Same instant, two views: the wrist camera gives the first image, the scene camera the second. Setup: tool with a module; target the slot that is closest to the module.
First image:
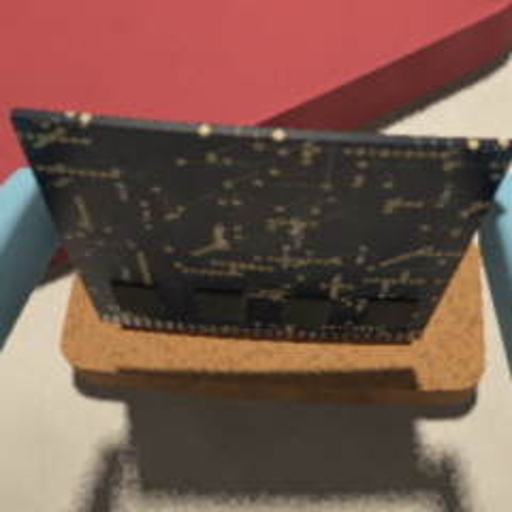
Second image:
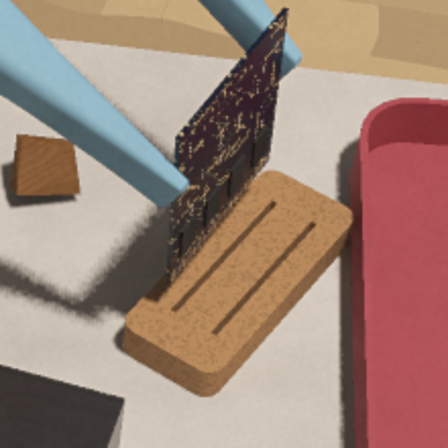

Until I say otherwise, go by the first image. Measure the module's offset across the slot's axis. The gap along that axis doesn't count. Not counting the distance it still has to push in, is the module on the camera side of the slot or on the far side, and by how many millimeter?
On the camera side, 4.0 mm.
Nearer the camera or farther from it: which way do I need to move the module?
Farther from it.
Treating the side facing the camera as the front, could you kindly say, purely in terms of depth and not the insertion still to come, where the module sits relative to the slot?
In front of it
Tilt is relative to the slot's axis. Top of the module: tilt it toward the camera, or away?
Away
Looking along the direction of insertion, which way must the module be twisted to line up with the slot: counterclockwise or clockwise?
clockwise
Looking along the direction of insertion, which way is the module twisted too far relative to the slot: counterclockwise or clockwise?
counterclockwise
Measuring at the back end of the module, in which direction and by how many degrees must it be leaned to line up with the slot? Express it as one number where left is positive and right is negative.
+5°
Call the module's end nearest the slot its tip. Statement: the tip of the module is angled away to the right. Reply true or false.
false
